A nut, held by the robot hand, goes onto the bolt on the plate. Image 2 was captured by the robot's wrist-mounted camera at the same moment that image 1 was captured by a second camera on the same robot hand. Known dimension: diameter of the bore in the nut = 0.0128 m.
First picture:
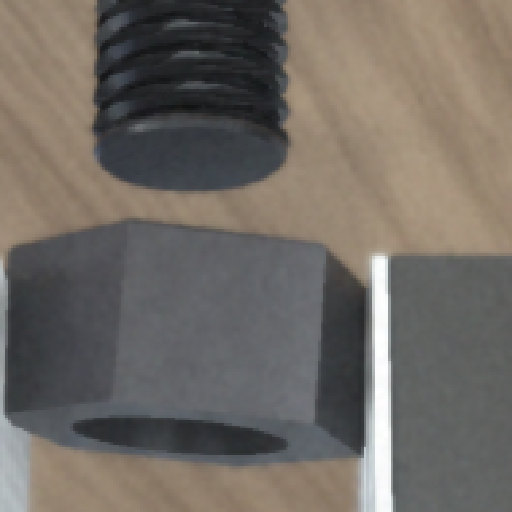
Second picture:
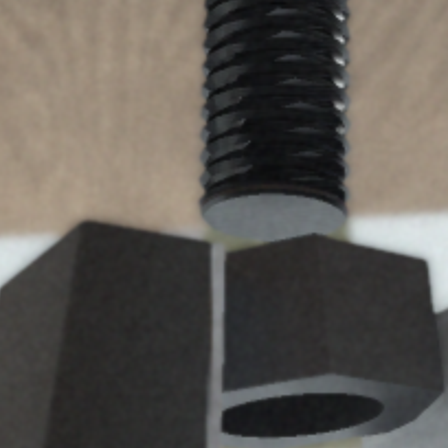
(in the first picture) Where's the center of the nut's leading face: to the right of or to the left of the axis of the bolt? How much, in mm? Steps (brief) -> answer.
Leading end at (194, 267), bolt at (190, 161)
Gap along the axis ≈ 5.9 mm
Pushed straight on, it lands at (194, 174)
Its miss has a component of 4.5 px to the right
Scale that way ≈ 16.79 px/mm
Offset = 4.5 / 16.79 = 0.3 mm
=> right, 0.3 mm
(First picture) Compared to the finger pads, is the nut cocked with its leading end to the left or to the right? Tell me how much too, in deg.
right, 4 degrees
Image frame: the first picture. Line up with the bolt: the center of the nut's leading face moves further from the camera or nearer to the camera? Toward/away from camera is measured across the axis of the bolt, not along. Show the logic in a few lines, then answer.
The first picture: leading end at (194, 267), bolt at (190, 161)
The second picture: leading end at (284, 284), bolt at (274, 219)
Let g be the gap along the axis, d the offset away from the first picture's camera, and s the offset to the right in the first picture
s ≈ 0.3 mm
In the first picture it looks 6.3 mm out along the axis: 0.93 g + 0.35 d = 6.3
In the second picture it looks 4.8 mm out along the axis: 0.94 g - 0.29 d - 0.16 s = 4.8
Solving: g = 5.9 mm, d = 2.4 mm
=> nearer
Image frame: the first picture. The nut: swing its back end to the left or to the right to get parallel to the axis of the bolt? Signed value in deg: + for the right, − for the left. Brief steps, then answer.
Leading end at (194, 267)
10 mm back along its center line: (180, 433)
If it were straight, that would be at (192, 431)
The difference has a component of 12.6 px to the left
At about 17.21 px/mm, that's 12.6 / 17.21 = 0.7 mm
Its back end leans asin(0.7 / 10) = 4° that way, so its leading end points to the right
=> 4
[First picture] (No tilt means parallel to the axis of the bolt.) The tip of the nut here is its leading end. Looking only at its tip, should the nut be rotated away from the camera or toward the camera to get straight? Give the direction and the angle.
Away from the camera, 4°
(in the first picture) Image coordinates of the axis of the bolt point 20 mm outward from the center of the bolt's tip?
(187, 494)
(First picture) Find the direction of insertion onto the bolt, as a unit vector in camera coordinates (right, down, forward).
[0.01, -0.96, 0.28]
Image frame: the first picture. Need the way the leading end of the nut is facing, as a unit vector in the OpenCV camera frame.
[0.09, -0.97, 0.21]
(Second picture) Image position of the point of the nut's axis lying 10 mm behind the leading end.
(296, 413)
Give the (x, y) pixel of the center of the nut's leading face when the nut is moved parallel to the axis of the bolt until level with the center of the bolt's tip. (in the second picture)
(285, 210)
